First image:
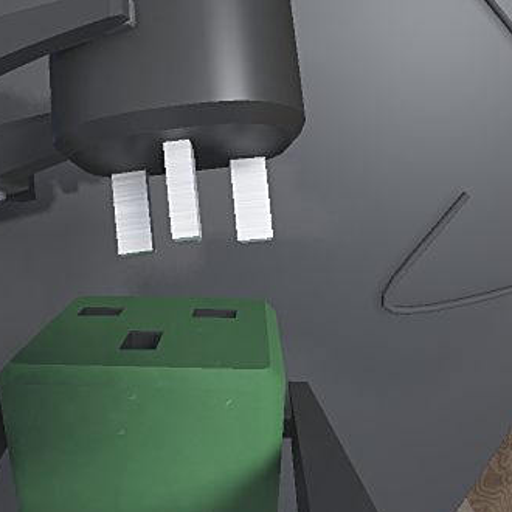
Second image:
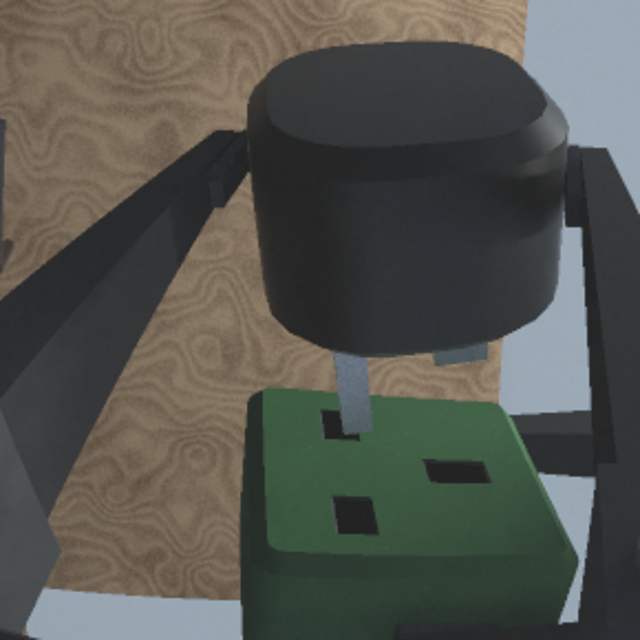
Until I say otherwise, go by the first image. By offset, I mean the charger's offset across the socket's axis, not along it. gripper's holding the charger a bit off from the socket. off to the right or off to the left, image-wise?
to the right
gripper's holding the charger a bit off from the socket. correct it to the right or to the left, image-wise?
to the left
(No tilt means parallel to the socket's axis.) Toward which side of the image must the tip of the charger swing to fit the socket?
Left
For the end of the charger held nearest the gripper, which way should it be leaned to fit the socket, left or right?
right
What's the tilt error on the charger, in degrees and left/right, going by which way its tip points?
6° right
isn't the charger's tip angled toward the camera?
yes
